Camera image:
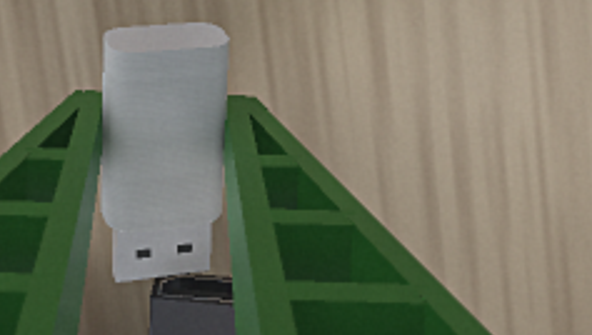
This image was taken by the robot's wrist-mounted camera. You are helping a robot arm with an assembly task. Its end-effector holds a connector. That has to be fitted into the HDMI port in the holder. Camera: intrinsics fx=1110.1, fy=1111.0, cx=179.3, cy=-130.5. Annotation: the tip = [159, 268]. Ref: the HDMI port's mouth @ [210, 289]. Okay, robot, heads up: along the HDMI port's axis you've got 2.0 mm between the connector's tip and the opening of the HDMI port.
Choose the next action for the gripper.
Twist the connector 21.6° clockwise, as seen from its back end. Move the connector 7.6 mm to the right and 1.4 mm nearer to the camera. Then guide it straight in.
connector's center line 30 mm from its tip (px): [165, 77]
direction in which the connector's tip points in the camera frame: [-0.03, 0.98, 0.22]
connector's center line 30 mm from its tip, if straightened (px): [166, 74]
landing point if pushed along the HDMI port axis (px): [159, 281]
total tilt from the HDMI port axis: 1.9°
